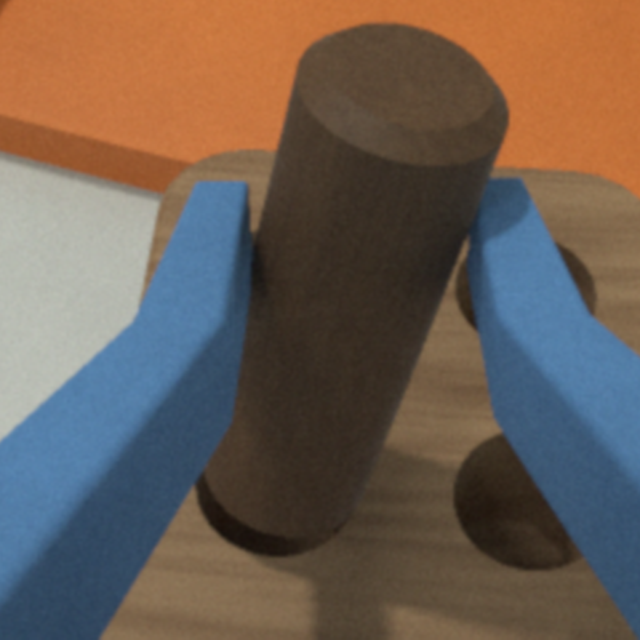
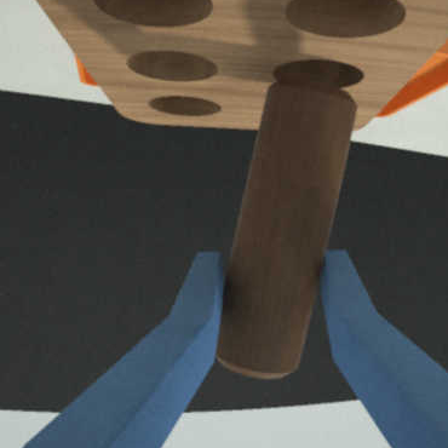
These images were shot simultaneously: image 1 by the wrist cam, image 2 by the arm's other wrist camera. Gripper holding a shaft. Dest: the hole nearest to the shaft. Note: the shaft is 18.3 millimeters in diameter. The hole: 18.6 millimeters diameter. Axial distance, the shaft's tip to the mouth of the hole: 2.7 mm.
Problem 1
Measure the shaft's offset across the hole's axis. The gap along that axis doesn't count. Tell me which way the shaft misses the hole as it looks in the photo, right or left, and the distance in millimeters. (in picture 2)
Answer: Left, 0.6 millimeters

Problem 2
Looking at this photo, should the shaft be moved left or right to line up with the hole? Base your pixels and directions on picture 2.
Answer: It should be moved right.

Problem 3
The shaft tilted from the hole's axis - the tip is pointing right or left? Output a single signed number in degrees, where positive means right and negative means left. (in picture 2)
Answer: +10.6

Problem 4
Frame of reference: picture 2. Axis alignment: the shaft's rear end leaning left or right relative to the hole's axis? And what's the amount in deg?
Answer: 10.6° left

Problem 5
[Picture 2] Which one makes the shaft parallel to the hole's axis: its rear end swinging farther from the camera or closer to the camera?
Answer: Closer

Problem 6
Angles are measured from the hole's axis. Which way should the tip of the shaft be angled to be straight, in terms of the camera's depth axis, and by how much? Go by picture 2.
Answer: Away from the camera, 8.7°
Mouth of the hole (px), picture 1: [276, 483]
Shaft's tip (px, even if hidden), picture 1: [282, 478]
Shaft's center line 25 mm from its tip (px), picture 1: [327, 336]
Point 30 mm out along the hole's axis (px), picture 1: [275, 348]
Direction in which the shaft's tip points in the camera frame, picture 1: [-0.22, 0.82, 0.53]
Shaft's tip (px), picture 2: [314, 87]
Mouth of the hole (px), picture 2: [318, 75]
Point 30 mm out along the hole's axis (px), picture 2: [313, 225]
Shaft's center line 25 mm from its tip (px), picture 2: [287, 210]
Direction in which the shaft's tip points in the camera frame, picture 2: [0.22, -0.98, 0.00]
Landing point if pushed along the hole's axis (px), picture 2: [315, 74]
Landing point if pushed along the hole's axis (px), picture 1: [282, 488]

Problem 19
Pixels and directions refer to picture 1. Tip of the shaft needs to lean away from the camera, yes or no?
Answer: Yes

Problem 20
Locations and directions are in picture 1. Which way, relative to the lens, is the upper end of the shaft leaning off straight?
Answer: Away from the lens
